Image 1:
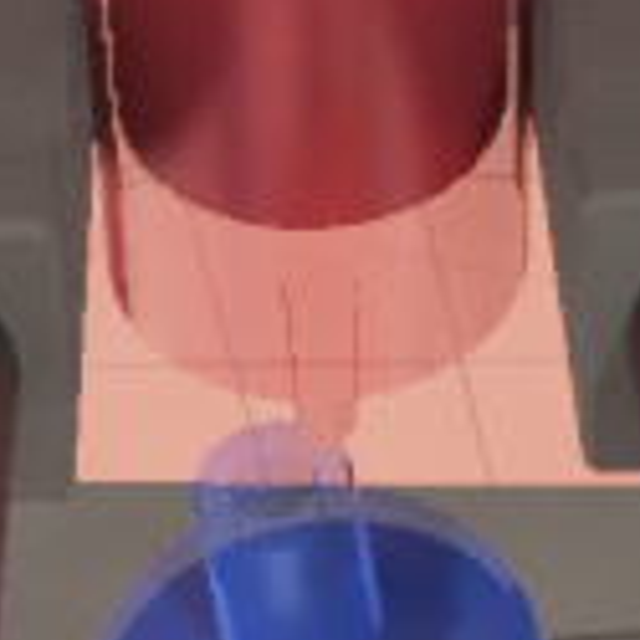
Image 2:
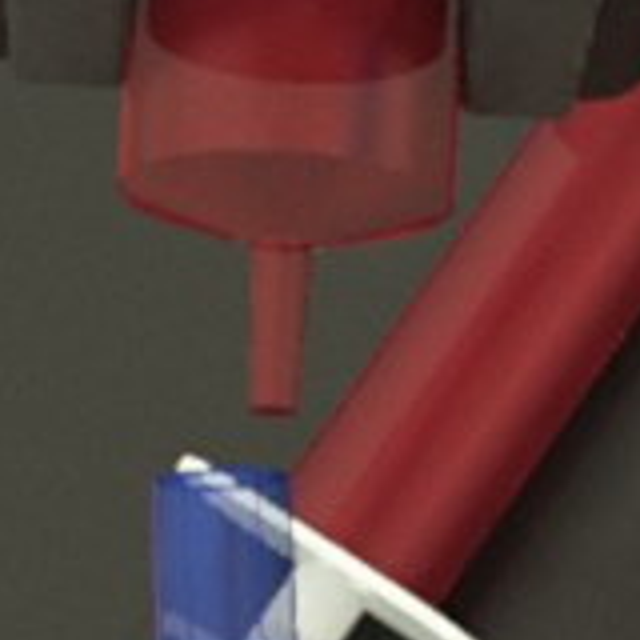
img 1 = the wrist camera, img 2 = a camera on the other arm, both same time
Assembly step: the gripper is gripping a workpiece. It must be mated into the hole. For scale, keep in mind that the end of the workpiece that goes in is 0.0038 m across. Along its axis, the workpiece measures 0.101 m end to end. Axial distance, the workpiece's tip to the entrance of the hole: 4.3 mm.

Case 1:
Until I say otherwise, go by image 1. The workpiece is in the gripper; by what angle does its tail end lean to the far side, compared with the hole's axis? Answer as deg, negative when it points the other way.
0
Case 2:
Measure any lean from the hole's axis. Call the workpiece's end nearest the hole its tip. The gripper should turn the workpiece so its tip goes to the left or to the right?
So the tip goes to the right.
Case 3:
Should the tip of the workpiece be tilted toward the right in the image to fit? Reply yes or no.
yes
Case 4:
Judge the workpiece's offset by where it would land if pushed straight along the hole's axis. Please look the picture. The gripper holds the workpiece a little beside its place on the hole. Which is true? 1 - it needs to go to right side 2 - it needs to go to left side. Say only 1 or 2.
2
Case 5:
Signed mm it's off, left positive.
-3.4 mm
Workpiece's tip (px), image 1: (326, 423)
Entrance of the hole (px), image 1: (272, 484)
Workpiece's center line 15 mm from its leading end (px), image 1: (317, 222)
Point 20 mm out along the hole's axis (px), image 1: (218, 228)
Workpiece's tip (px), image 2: (272, 411)
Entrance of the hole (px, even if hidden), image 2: (221, 479)
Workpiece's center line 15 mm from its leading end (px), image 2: (287, 179)
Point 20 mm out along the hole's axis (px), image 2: (209, 166)
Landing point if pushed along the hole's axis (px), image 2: (275, 478)
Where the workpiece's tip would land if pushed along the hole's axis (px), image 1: (336, 475)
